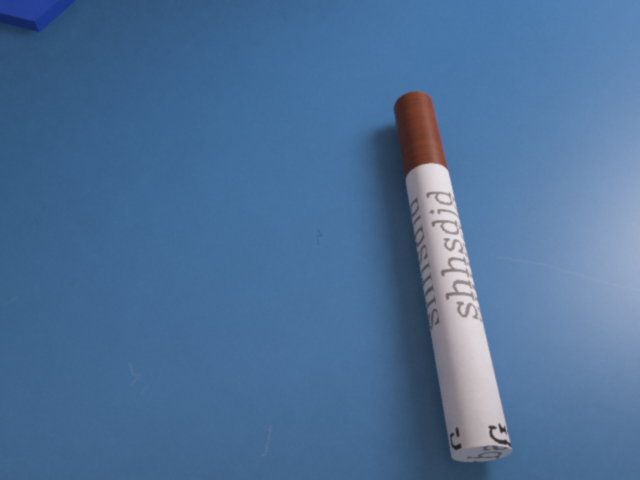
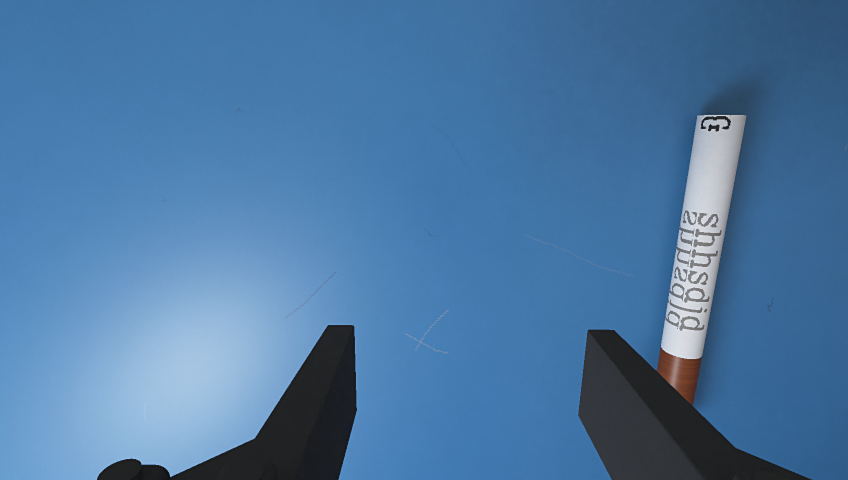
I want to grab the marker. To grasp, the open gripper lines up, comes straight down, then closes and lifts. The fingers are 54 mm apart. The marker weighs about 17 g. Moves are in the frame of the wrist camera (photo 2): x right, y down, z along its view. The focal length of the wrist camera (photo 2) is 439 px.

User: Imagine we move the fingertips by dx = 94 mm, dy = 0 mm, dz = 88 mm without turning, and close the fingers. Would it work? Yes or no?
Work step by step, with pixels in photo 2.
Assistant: Open fingertips: (601, 310) and (725, 312)
Their height above the table: 6 mm
Way in: clear.
The fingers overlap it by 10 mm from their tips.
Width at the pads: 16 mm
Once gripped, the pads press on it head-on.
Weight: about 17 g
Center of mass: (692, 286), 13 mm horizontally from the middle of where it's gripped
The pads can hold that.
Answer: Yes
